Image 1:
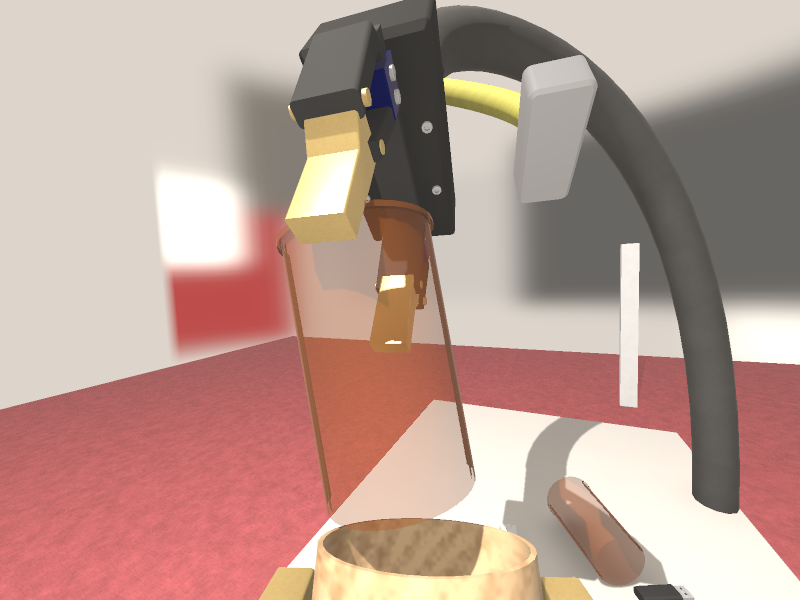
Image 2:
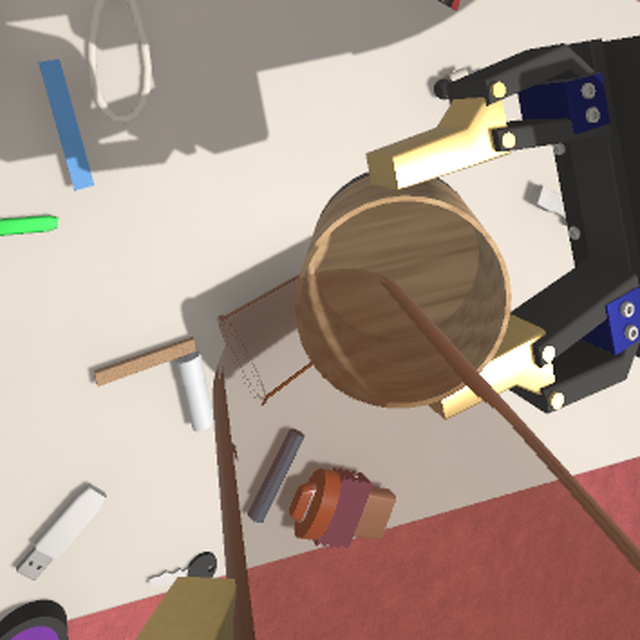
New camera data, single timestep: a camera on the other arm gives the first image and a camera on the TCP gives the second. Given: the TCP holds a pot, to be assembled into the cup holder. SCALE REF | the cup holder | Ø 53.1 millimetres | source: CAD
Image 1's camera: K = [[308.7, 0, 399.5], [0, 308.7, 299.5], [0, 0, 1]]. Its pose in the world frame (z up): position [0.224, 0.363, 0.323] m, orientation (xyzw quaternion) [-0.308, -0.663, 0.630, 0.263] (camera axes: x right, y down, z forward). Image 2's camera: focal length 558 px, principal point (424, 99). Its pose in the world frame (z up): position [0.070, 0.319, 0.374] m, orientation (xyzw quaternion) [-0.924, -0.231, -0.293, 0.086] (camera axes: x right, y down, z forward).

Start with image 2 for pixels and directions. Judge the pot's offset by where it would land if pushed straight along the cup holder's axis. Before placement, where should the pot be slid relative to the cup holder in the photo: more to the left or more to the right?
It should be slid more to the right.
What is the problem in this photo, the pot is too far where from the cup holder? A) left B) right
A
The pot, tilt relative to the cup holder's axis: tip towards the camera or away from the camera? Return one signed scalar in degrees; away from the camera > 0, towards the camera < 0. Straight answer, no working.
-8
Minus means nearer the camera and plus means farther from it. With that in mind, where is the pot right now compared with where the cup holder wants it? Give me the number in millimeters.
+10.9 mm
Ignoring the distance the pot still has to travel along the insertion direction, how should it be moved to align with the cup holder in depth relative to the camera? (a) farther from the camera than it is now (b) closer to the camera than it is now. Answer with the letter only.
b
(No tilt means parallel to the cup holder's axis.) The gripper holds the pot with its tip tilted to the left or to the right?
The tip is tilted to the left.
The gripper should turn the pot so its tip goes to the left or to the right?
So the tip goes to the right.
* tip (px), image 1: (401, 485)
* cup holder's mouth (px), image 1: (424, 539)
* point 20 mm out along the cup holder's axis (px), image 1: (423, 455)
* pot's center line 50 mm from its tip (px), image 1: (376, 341)
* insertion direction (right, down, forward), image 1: [-0.02, 0.90, -0.43]
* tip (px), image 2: (326, 369)
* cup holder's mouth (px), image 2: (405, 303)
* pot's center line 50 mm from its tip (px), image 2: (412, 563)
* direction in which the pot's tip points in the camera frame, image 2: [-0.42, -0.17, 0.89]
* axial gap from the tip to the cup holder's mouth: 10.5 mm
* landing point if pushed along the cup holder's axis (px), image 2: (329, 348)
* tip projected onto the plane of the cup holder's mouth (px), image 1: (401, 521)
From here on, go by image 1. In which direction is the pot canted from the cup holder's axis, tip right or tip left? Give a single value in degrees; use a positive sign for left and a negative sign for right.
-11
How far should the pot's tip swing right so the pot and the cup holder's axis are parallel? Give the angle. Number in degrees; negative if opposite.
-11
